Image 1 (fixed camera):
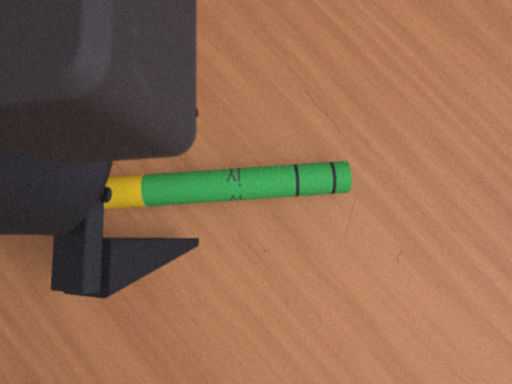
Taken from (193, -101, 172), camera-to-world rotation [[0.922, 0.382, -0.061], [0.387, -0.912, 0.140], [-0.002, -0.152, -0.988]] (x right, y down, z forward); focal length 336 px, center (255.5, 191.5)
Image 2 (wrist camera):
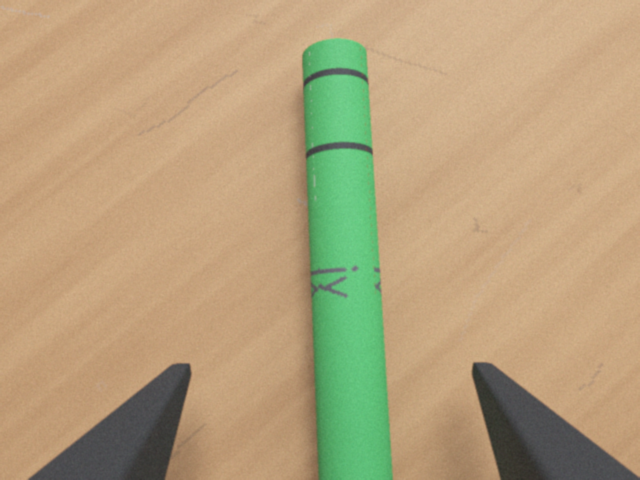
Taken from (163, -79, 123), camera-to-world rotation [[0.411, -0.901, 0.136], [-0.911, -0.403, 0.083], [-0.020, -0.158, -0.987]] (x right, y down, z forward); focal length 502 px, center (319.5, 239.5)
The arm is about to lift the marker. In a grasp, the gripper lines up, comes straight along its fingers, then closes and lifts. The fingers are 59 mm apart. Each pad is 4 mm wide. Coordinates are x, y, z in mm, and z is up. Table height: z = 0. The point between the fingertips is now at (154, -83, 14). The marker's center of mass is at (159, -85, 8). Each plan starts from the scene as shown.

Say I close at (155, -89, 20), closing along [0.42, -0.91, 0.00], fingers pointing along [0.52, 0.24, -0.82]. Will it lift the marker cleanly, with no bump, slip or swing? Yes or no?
No

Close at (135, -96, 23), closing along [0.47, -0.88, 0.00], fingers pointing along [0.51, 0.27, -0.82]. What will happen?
The fingers miss it, and close on air.

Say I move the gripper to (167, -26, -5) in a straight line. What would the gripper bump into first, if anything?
The marker

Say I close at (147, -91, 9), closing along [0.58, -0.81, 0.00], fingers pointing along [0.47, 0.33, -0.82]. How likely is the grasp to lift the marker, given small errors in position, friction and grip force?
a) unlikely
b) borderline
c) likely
b
